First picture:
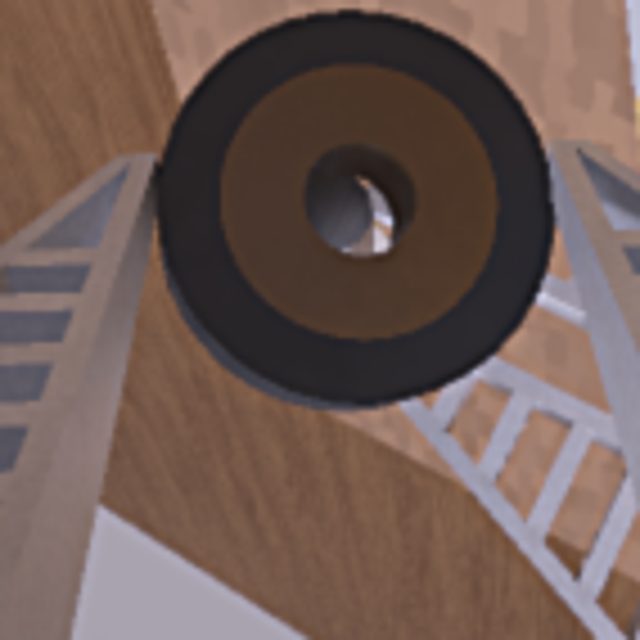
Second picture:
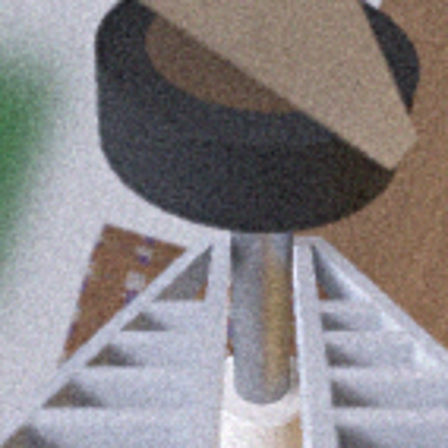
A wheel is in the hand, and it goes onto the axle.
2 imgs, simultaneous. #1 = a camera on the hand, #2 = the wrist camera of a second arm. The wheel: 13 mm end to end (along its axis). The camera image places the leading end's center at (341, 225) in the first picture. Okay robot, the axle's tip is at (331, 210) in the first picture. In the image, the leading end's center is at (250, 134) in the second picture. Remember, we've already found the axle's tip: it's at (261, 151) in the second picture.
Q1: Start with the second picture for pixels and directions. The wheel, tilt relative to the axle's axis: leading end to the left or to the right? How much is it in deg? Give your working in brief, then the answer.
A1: Leading end at (250, 134)
10 mm back along its center line: (257, 67)
If it were straight, that would be at (249, 61)
The difference has a component of 7.7 px to the right
At about 8.39 px/mm, that's 7.7 / 8.39 = 0.9 mm
Its tail end leans asin(0.9 / 10) = 5° that way, so its leading end points to the left
Answer: 5° left
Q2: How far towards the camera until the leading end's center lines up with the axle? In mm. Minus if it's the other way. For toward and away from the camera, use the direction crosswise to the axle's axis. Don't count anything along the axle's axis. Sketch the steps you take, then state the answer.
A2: Leading end at (250, 134), axle at (261, 151)
Gap along the axis ≈ 3.8 mm
Pushed straight on, it lands at (250, 160)
Its miss has a component of 8.3 px nearer to the camera
Scale that way ≈ 3.9 px/mm
Offset = 8.3 / 3.9 = 2.1 mm
Answer: -2.1
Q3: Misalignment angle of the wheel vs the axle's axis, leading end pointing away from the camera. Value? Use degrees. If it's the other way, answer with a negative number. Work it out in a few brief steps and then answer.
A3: Leading end at (250, 134)
10 mm back along its center line: (257, 67)
If it were straight, that would be at (249, 61)
The difference has a component of 5.0 px nearer to the camera
At about 3.48 px/mm, that's 5.0 / 3.48 = 1.4 mm
Its tail end leans asin(1.4 / 10) = 8° that way, so its leading end points further from the camera
Answer: 8
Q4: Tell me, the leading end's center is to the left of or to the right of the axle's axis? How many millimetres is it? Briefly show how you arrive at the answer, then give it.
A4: Leading end at (250, 134), axle at (261, 151)
Gap along the axis ≈ 3.8 mm
Pushed straight on, it lands at (250, 160)
Its miss has a component of 11.6 px to the left
Scale that way ≈ 7.69 px/mm
Offset = 11.6 / 7.69 = 1.5 mm
Answer: 1.5 mm left
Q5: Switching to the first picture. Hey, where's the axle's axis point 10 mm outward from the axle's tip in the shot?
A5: (327, 189)
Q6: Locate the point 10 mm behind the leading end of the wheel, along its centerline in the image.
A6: (355, 204)
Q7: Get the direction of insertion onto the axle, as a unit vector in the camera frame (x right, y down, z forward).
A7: [0.04, 0.29, 0.96]
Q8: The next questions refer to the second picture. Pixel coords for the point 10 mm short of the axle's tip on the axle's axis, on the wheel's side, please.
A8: (261, 82)
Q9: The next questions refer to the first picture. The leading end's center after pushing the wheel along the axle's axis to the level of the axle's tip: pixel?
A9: (342, 231)
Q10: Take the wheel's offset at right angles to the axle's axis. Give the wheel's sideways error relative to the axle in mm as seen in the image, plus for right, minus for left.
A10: +1.1 mm
